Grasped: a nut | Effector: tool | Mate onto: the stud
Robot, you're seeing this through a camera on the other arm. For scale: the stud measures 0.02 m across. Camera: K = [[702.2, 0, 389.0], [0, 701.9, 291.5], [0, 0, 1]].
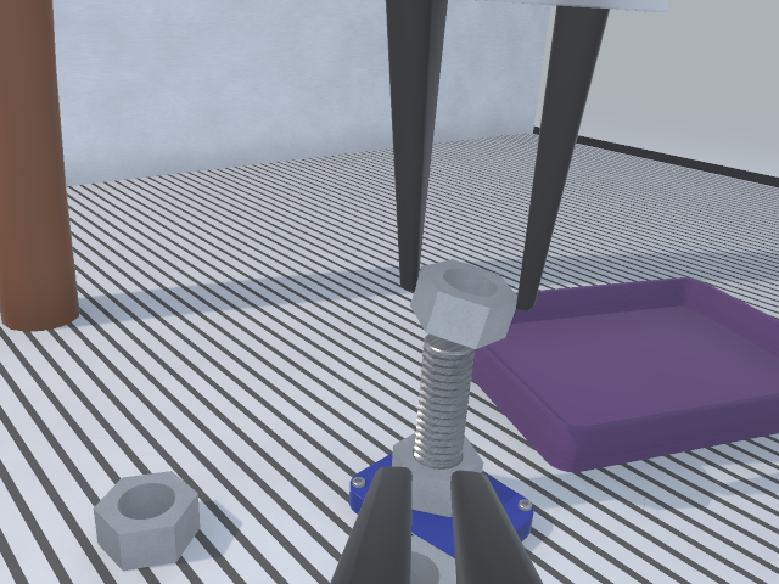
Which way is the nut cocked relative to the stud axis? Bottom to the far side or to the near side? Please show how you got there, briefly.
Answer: Bottom at (457, 322)
10 mm back along its center line: (464, 299)
If it were straight, that would be at (459, 297)
The difference has a component of 0.4 px to the near side
At about 1.06 px/mm, that's 0.4 / 1.06 = 0.4 mm
Its top leans asin(0.4 / 10) = 2° that way, so its bottom points to the far side
=> far side

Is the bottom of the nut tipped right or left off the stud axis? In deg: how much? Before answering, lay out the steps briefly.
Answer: Bottom at (457, 322)
10 mm back along its center line: (464, 299)
If it were straight, that would be at (459, 297)
The difference has a component of 5.1 px right
At about 2.75 px/mm, that's 5.1 / 2.75 = 1.9 mm
Its top leans asin(1.9 / 10) = 11° that way, so its bottom points left
=> 11° left

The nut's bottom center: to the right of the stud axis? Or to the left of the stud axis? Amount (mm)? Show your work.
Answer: Bottom at (457, 322), stud at (449, 340)
Gap along the axis ≈ 7.6 mm
Pushed straight on, it lands at (455, 340)
Its miss has a component of 5.3 px right
Scale that way ≈ 2.68 px/mm
Offset = 5.3 / 2.68 = 2.0 mm
=> 2.0 mm right

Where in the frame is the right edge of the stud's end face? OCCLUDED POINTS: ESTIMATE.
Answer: (473, 343)

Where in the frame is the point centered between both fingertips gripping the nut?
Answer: (465, 298)

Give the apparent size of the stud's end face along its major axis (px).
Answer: 48

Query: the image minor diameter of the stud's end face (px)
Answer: 21

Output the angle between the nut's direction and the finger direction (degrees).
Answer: 11

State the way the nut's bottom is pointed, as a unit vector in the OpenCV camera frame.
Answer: [-0.24, 0.87, 0.43]
